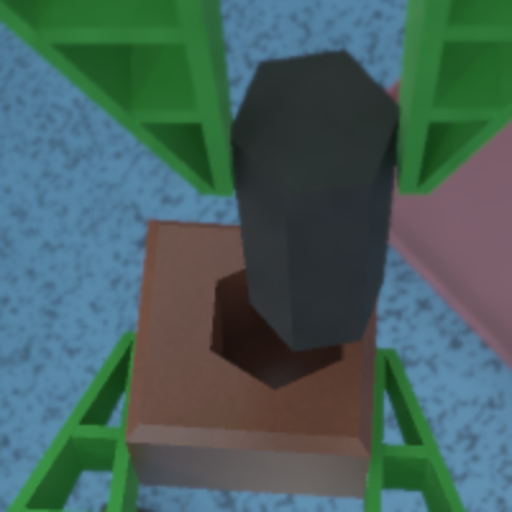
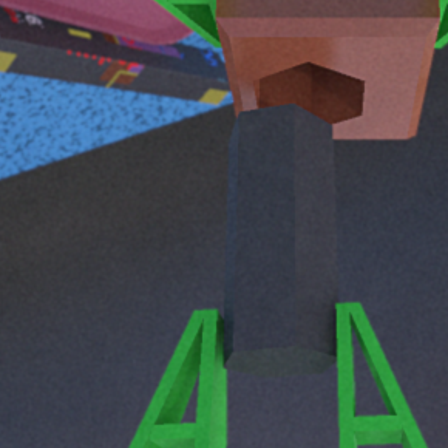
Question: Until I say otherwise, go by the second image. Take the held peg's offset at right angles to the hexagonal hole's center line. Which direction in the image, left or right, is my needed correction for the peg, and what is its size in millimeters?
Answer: Right, 4 mm
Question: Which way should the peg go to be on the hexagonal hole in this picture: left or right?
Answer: right
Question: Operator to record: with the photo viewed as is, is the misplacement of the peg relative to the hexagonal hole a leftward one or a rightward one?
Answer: Leftward
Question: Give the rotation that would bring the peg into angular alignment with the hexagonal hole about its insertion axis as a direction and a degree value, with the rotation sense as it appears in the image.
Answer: anticlockwise 17 deg
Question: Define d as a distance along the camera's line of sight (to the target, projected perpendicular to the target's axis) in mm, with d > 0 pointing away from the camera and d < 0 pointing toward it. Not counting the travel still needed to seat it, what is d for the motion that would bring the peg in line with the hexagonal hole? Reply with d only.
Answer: -2
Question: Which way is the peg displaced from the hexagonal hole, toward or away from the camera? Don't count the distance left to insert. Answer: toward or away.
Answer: away
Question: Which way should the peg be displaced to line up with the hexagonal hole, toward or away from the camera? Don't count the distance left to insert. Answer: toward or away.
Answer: toward
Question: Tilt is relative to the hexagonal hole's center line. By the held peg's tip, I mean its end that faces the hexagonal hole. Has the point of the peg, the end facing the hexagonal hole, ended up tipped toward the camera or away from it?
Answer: Away from it
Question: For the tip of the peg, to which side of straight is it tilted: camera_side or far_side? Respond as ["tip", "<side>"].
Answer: ["tip", "far_side"]
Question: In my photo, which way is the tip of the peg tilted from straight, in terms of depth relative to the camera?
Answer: Away from the camera
